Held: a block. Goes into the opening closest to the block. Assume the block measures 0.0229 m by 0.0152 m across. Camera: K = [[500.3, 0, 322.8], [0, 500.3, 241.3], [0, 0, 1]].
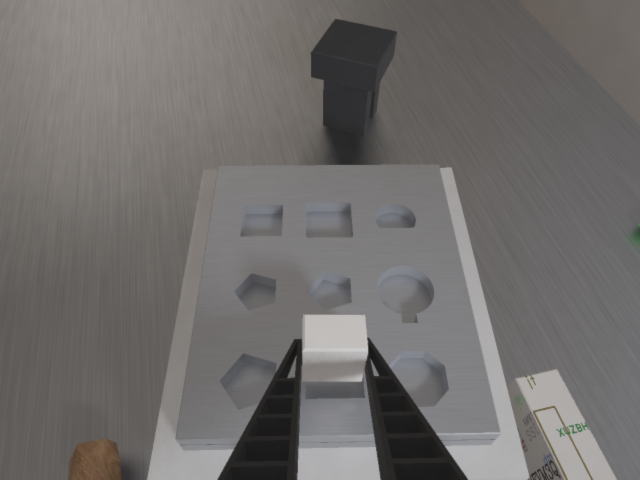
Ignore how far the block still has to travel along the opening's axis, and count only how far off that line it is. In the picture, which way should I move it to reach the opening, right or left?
right

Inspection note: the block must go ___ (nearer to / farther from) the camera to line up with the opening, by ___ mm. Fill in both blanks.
Nearer to, 1.7 mm

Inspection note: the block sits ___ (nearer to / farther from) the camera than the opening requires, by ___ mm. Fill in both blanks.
Farther from, 1.7 mm

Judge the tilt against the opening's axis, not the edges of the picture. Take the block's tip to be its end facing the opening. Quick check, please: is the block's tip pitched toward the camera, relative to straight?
Yes

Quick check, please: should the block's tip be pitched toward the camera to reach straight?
No

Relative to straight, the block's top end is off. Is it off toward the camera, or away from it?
away

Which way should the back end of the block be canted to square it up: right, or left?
It should be canted left.

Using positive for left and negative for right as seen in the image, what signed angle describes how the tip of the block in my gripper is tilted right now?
1.7°

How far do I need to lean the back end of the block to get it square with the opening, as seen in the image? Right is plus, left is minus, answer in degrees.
-1.7°
